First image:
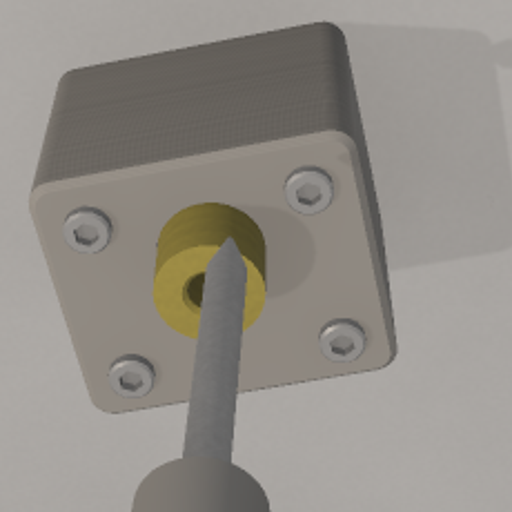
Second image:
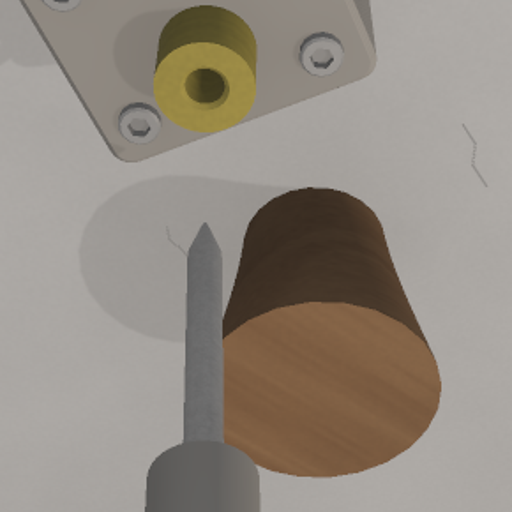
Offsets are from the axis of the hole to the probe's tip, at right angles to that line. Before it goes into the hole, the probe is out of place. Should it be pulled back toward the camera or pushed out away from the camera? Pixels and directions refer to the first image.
Pushed out
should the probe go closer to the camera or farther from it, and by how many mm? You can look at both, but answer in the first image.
farther from the camera, 11.6 mm
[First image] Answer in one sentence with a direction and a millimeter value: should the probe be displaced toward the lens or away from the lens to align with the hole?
It should be displaced 11.6 mm away from the lens.
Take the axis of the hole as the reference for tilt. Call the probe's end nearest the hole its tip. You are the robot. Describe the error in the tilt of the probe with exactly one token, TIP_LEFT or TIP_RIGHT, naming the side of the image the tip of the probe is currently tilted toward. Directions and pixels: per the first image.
TIP_RIGHT
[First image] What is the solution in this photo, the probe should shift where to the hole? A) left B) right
A
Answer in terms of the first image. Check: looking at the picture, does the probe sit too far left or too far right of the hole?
Too far right
